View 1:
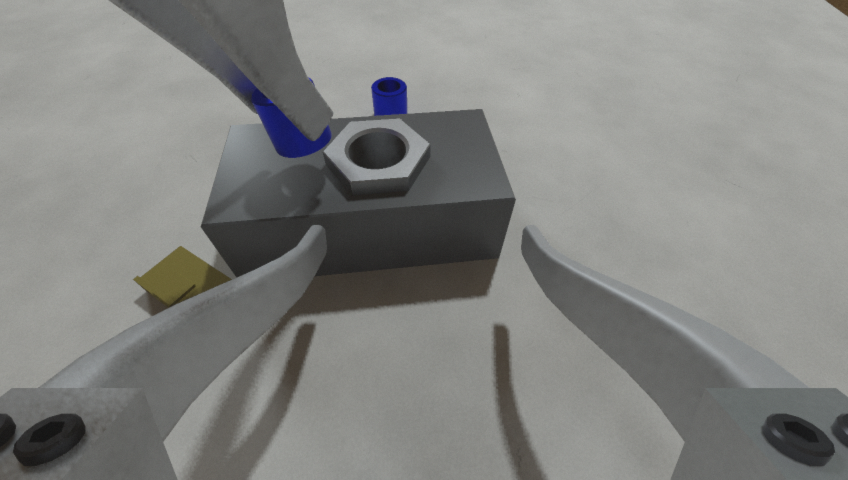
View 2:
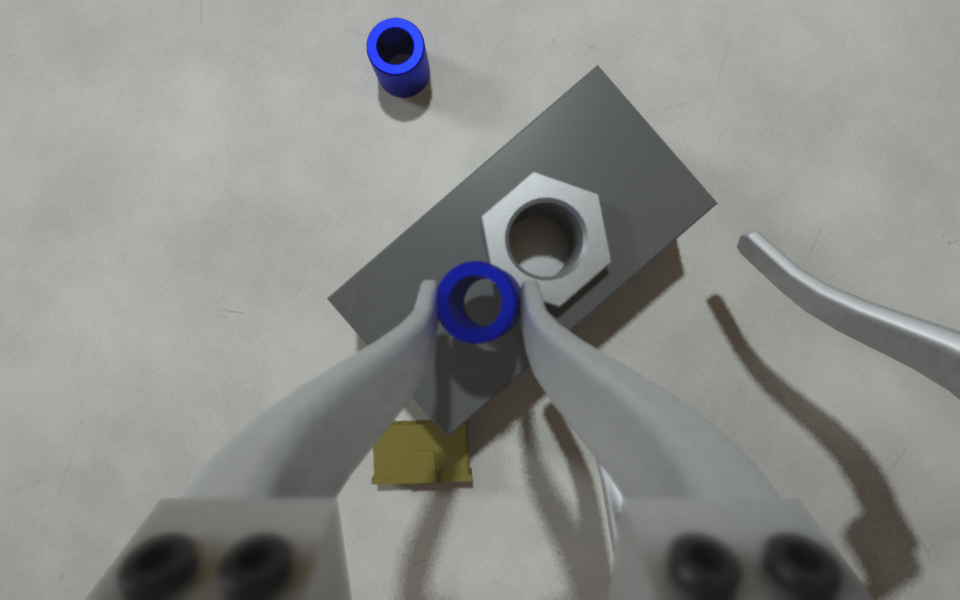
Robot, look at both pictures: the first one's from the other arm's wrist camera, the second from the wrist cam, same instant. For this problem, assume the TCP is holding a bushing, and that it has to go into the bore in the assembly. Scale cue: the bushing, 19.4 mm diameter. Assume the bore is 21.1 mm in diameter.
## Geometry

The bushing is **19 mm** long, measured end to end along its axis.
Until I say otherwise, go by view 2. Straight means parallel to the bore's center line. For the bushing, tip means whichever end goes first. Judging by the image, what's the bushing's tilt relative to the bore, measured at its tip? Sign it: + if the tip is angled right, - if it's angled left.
10°

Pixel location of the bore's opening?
[546, 238]

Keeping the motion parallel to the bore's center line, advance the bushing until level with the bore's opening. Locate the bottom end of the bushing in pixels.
[487, 302]

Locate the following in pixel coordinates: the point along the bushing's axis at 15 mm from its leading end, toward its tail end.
[477, 302]

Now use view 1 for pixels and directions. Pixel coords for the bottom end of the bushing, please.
[303, 141]

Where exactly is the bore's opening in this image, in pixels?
[377, 147]

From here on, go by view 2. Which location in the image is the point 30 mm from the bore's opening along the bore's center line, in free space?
[563, 222]

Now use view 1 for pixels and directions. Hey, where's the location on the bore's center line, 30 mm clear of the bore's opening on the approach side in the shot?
[368, 67]

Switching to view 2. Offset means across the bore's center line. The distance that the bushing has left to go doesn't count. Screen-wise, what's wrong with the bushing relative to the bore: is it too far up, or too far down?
It's too far down on the screen.

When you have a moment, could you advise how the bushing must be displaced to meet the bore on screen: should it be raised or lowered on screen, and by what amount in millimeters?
Raised, 17.9 mm

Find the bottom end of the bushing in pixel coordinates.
[487, 302]

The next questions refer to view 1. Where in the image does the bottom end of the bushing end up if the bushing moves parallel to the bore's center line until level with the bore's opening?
[308, 157]

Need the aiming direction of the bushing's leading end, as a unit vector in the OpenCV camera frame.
[0.14, 0.68, 0.72]
